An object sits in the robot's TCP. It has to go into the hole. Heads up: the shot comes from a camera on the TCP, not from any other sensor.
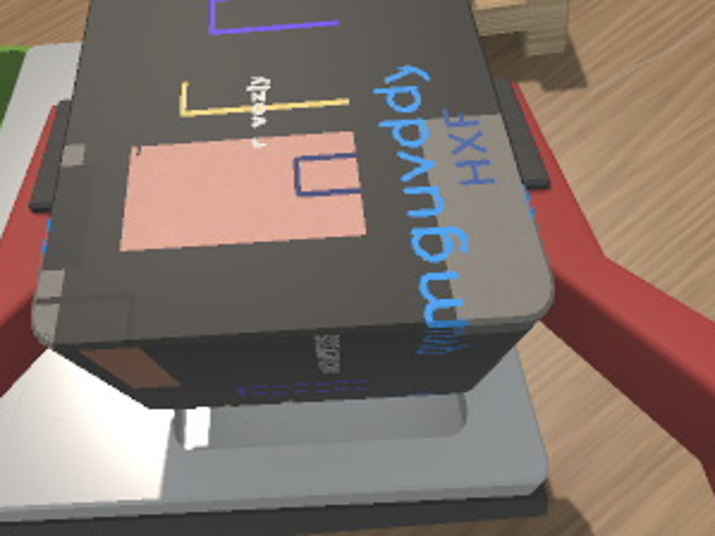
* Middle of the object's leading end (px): (296, 224)
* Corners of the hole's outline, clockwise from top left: (190, 180), (414, 164), (473, 435), (170, 451)
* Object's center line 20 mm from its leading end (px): (290, 178)
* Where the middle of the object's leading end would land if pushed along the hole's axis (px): (305, 294)
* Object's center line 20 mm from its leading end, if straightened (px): (289, 164)
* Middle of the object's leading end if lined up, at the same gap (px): (301, 216)
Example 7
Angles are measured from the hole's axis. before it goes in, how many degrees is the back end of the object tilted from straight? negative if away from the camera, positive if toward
+7°
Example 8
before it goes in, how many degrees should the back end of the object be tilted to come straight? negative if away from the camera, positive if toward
-7°
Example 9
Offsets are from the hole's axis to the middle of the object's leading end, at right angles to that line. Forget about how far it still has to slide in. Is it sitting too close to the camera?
Yes
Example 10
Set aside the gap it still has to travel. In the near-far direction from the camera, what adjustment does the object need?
Move it farther from the camera.
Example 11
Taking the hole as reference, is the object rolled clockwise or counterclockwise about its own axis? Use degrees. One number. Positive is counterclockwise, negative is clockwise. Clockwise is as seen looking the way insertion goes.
0
